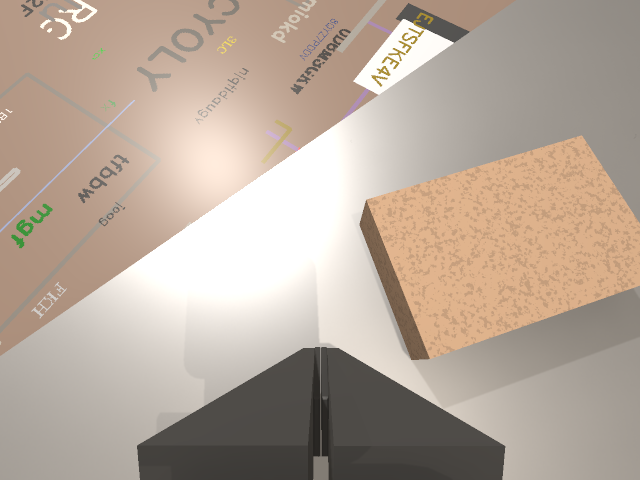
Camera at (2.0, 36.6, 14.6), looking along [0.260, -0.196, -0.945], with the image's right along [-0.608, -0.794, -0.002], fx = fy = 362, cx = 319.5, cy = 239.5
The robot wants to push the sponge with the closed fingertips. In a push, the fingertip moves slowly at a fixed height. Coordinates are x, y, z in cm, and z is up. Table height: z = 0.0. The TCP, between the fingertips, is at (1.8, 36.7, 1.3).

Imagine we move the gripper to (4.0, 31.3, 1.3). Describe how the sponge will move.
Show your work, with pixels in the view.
The push goes from (320, 370) to (396, 234).
In the view, it goes mostly up.
The center of mass is at (497, 246).
The push's line passes left of the center of mass.
Pushing up, left of the center of mass, turns it clockwise.
Answer: It slides, and turns clockwise by about 10° (seen from above).
